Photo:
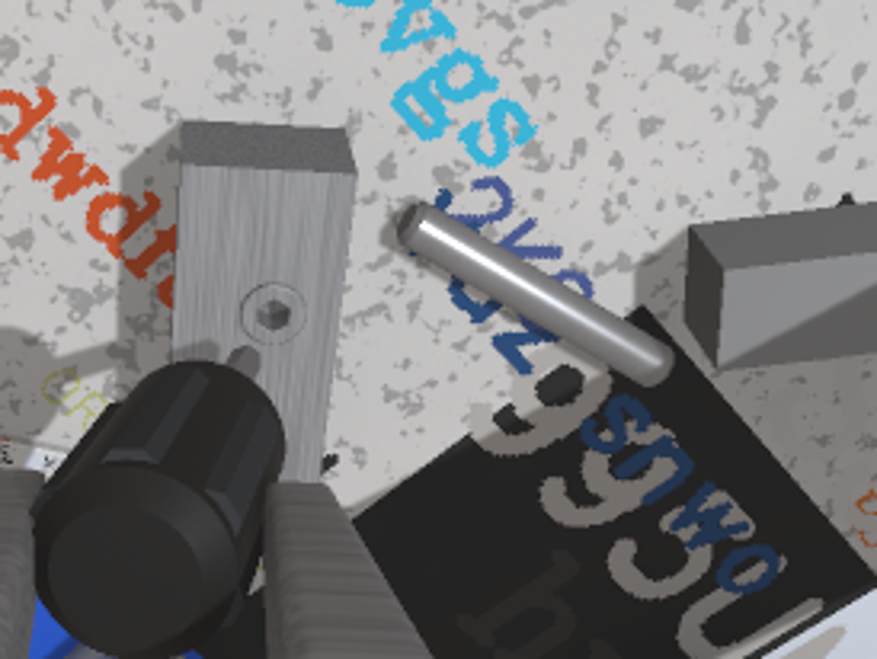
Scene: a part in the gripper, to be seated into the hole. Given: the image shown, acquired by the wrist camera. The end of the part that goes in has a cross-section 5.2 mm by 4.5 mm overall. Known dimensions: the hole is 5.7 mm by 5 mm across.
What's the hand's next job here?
Swing the part's back end 10° to the right and 13° further from the camera, pivoting on its leading end. Move the part 4.8 mm to the right and 1.6 mm nearer to the camera. Then guide it straight in.
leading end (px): (246, 359)
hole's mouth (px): (273, 316)
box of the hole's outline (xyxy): [257, 301, 289, 331]
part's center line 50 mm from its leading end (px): (179, 479)
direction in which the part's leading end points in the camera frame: [0.18, -0.35, 0.92]
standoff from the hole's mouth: 10.4 mm
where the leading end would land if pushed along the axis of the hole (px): (244, 328)
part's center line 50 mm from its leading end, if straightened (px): (260, 556)
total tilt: 16°
